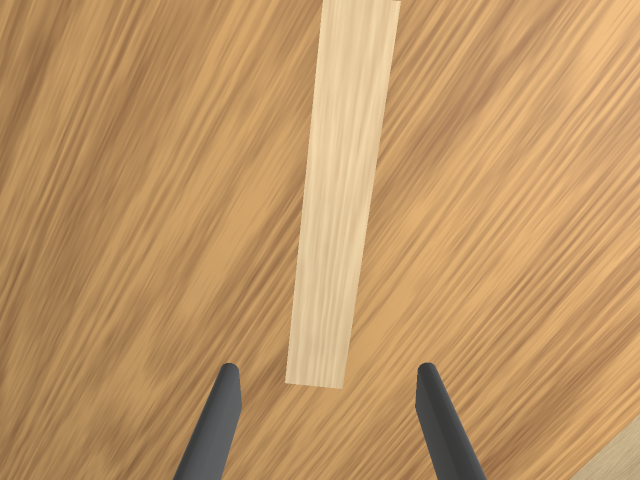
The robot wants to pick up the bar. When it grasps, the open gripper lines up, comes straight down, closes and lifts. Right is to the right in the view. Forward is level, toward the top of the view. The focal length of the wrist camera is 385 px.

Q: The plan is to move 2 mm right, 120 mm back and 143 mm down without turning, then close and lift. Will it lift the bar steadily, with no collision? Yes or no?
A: No

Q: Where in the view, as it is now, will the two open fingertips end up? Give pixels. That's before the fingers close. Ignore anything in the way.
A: [291, 397] and [365, 397]

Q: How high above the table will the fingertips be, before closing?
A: 5 mm

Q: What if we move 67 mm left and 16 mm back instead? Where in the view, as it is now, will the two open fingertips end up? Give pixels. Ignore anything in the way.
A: [52, 424] and [217, 424]

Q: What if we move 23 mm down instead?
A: [253, 349] and [402, 348]

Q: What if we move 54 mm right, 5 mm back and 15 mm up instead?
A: [411, 435] and [608, 435]

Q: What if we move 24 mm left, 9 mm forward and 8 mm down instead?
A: [176, 348] and [342, 347]

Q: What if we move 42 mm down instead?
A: [261, 323] and [393, 323]

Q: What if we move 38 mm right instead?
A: [355, 387] and [531, 387]

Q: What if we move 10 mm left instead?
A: [212, 386] and [386, 386]
